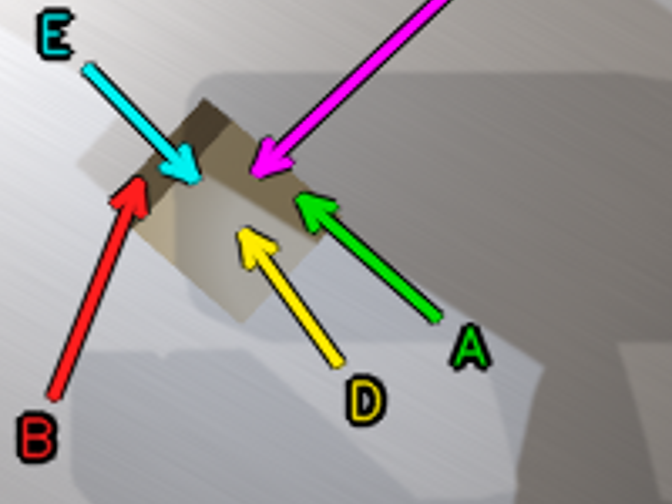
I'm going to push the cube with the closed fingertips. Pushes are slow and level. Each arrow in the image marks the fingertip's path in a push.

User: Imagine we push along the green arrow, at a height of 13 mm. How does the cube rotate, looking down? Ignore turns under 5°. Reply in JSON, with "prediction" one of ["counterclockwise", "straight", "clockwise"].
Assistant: {"prediction": "counterclockwise"}
